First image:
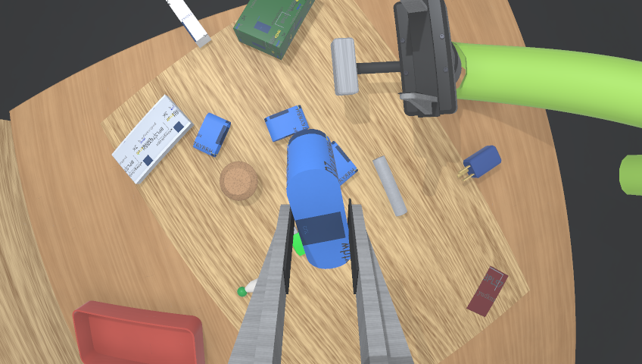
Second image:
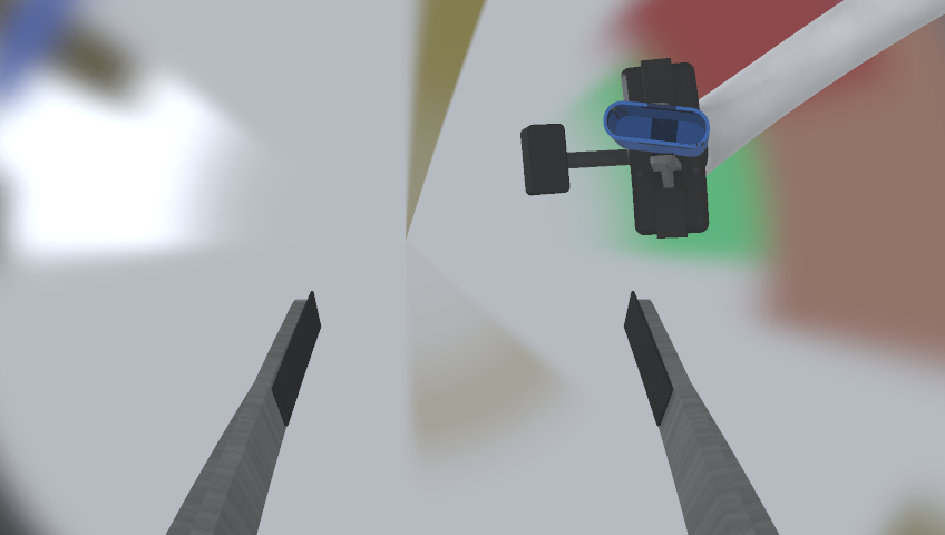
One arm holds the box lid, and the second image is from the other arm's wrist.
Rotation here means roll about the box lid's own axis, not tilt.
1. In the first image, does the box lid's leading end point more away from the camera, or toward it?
away
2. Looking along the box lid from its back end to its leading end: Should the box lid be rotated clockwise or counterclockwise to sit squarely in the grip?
clockwise
